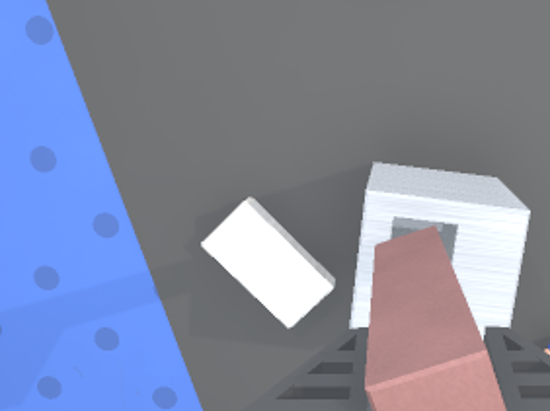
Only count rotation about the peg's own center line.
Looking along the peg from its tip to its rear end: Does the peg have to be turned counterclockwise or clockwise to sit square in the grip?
counterclockwise
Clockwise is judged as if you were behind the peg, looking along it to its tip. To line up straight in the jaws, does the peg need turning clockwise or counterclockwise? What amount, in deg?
18 degrees clockwise
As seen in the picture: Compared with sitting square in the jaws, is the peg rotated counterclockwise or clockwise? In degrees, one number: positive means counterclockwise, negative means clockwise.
18
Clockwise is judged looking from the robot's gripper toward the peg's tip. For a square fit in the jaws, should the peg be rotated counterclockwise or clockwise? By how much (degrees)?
18 degrees clockwise
